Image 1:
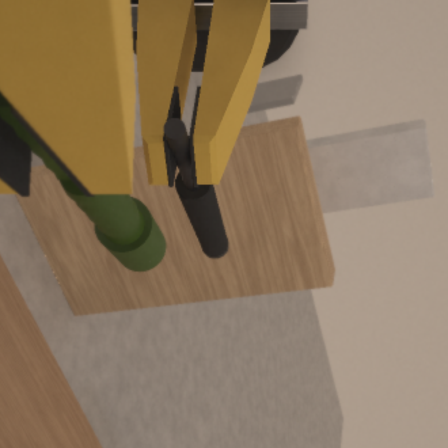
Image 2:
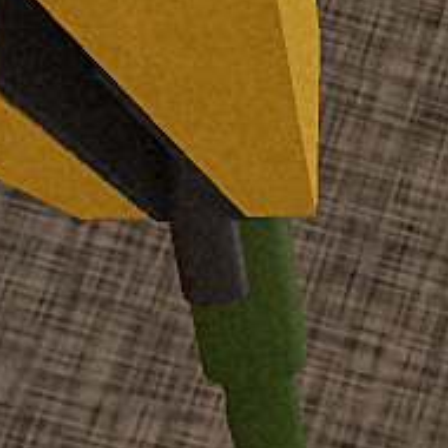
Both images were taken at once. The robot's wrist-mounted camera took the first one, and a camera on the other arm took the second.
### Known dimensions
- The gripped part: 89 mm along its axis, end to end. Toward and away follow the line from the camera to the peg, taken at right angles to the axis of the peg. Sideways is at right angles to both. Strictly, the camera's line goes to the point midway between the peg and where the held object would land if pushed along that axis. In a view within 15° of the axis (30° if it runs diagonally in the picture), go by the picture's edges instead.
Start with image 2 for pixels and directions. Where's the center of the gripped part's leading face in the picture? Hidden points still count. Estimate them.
(228, 197)
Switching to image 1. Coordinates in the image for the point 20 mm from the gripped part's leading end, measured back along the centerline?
(125, 227)
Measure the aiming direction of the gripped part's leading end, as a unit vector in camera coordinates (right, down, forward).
[0.03, 0.16, 0.99]
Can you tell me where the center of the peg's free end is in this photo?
(174, 128)
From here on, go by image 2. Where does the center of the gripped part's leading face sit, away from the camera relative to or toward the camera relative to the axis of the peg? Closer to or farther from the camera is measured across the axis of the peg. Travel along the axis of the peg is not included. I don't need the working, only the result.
away
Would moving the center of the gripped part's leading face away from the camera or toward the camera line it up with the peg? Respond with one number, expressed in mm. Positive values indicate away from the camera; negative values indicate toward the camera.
-35.8
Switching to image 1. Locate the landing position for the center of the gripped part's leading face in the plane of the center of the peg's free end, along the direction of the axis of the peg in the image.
(142, 249)
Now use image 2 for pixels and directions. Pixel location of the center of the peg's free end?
(216, 292)
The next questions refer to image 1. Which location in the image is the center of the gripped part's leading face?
(140, 247)
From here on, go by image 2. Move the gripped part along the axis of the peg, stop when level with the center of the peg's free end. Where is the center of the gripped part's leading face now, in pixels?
(224, 174)
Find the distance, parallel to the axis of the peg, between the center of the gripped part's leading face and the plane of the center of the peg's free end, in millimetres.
3.0 mm
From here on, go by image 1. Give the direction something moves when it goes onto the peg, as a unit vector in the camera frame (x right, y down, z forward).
[0.03, 0.15, 0.99]
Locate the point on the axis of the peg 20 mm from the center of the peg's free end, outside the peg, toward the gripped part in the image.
(163, 97)
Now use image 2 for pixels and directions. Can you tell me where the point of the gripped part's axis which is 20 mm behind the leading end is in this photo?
(252, 343)
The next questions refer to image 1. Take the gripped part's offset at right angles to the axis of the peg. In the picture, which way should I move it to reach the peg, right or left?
right
